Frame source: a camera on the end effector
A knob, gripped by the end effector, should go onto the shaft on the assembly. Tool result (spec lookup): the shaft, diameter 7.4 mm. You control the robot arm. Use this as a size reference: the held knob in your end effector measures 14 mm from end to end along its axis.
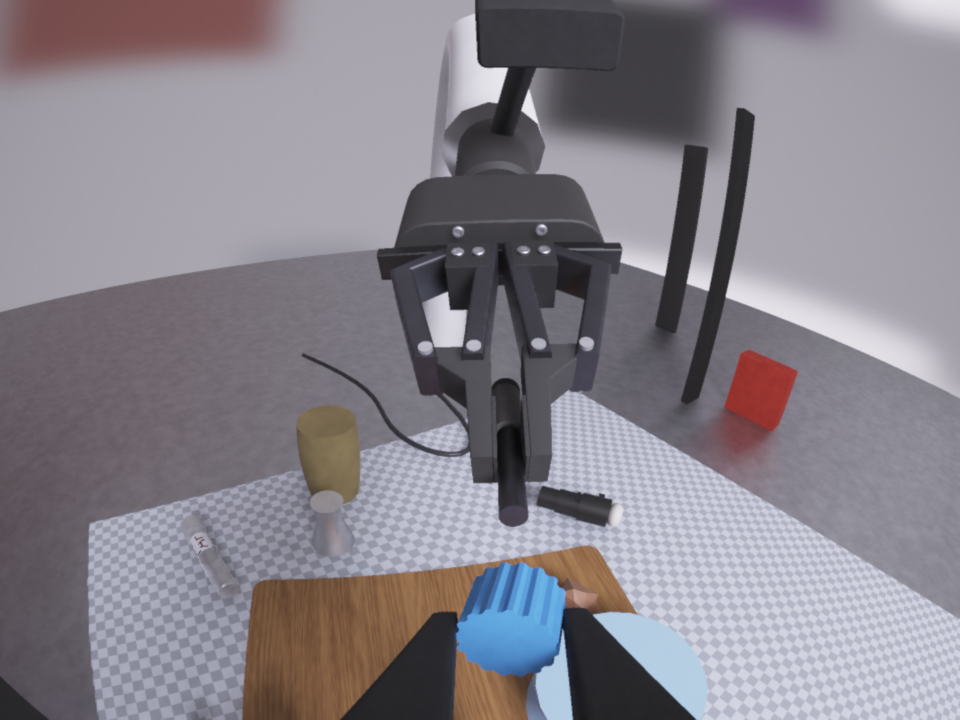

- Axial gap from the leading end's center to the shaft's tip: 0.025 m
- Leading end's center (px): (518, 597)
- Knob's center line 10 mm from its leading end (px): (509, 632)
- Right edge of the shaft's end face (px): (528, 515)
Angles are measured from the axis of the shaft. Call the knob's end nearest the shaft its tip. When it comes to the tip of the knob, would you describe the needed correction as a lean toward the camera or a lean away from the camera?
Toward
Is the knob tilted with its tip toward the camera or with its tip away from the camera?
It's tilted 11° with its tip away from the camera.
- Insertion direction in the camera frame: [0.02, -0.42, 0.91]
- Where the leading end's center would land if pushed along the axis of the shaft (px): (513, 516)
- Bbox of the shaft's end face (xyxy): [498, 505, 528, 526]
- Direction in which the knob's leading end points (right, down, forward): [0.23, -0.24, 0.94]
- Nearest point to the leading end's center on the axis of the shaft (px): (518, 598)
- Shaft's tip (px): (513, 516)
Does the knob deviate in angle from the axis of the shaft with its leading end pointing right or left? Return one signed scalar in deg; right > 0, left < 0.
+12
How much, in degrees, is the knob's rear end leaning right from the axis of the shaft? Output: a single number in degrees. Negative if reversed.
-12
